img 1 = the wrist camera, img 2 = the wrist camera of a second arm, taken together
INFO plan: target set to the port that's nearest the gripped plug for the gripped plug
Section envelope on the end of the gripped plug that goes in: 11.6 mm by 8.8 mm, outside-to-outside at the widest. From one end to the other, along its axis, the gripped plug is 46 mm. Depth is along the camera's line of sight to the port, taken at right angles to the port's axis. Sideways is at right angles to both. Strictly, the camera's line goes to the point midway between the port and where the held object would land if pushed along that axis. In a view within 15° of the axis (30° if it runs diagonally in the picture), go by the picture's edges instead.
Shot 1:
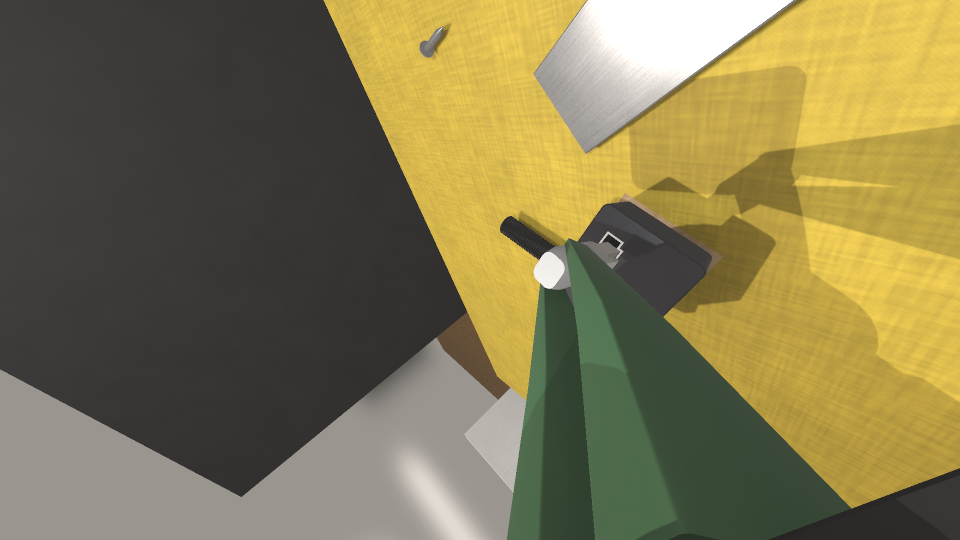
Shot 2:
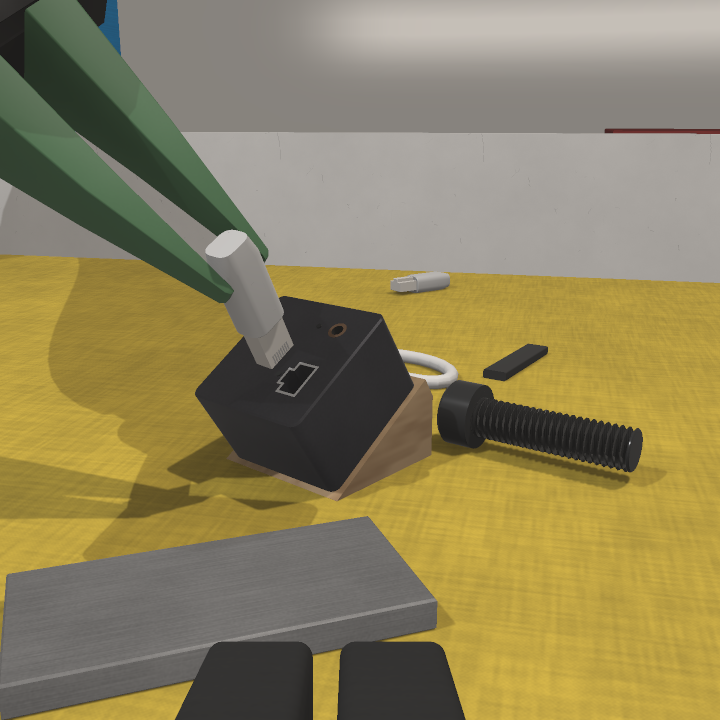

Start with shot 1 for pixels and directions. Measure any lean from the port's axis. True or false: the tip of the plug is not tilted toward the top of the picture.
True
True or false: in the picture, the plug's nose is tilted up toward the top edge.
False
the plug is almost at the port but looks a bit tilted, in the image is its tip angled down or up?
its tip is angled down.
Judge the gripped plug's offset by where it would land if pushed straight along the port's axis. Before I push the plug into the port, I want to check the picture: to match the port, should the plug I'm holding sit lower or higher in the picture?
higher
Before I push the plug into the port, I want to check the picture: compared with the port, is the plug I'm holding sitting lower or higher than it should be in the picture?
lower
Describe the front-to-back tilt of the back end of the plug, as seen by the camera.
Leaning away from the camera
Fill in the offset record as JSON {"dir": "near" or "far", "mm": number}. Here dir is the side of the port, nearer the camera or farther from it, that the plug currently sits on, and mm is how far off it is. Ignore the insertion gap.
{"dir": "near", "mm": 1.8}
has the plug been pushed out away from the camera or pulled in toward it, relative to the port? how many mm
pulled in toward the camera, 1.8 mm
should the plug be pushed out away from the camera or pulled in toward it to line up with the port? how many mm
pushed out away from the camera, 1.8 mm
